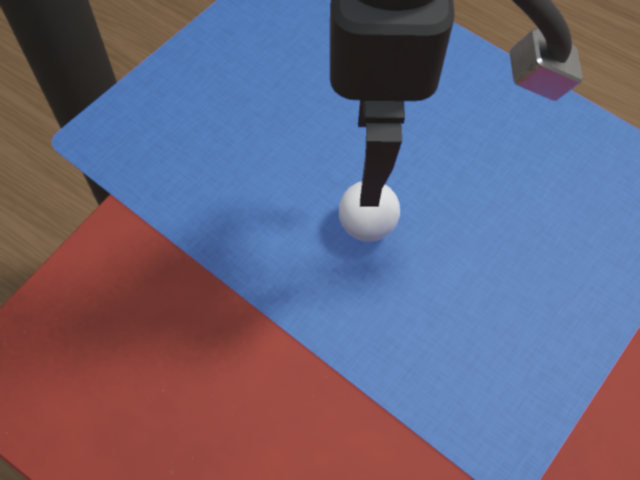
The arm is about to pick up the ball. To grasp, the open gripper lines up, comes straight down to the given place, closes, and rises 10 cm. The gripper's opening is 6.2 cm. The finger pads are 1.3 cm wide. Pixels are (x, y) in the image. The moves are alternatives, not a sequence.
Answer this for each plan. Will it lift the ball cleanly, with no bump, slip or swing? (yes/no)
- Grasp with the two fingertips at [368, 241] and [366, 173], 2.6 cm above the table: yes
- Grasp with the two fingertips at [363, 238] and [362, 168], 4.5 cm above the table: no
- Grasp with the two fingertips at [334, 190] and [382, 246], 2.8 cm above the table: yes
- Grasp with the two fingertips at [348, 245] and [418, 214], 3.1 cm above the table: no
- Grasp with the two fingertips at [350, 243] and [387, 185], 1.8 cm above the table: yes
